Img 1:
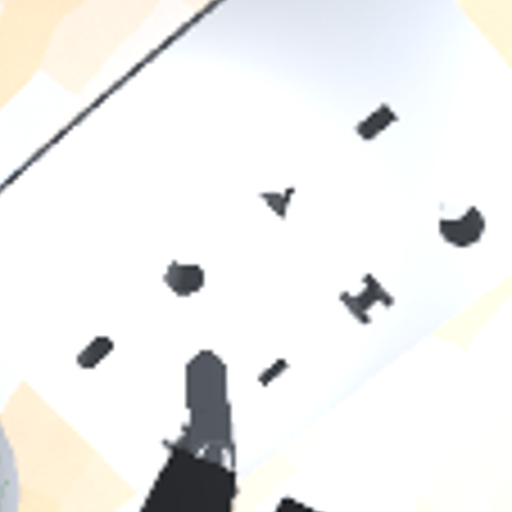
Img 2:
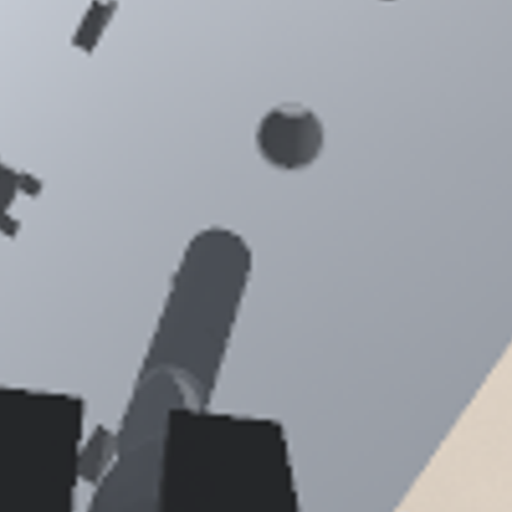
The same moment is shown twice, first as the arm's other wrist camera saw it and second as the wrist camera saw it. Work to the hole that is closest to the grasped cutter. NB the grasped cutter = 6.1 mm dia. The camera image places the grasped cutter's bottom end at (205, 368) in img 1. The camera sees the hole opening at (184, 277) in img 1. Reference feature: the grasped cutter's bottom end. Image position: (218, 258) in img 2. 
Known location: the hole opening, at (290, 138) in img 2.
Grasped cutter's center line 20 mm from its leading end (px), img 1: (209, 420)
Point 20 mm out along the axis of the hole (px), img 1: (177, 312)
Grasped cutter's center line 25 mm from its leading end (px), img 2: (183, 362)
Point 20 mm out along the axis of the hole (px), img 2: (286, 201)
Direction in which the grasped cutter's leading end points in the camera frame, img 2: [0.11, -0.50, 0.86]
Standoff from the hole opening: 39.0 mm
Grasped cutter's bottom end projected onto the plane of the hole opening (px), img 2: (235, 128)
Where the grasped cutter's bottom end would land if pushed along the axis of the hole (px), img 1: (214, 292)
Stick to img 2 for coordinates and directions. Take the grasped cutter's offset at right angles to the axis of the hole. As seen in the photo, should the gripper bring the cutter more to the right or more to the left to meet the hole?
It should bring it more to the right.
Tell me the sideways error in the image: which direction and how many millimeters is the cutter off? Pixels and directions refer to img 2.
Left, 5.9 mm
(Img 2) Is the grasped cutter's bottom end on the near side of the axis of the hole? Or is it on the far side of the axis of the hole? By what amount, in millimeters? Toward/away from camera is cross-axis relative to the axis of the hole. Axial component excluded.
0.5 mm to the near side
